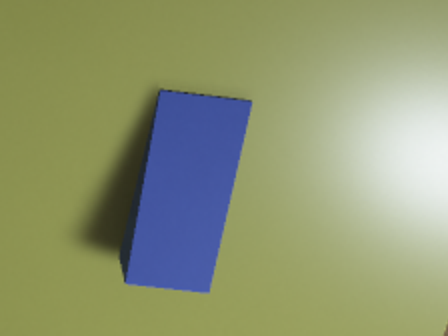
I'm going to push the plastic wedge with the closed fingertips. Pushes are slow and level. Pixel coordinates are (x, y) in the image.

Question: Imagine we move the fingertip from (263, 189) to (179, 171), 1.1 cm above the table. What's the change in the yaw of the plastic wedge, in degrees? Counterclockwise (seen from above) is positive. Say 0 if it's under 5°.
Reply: 38
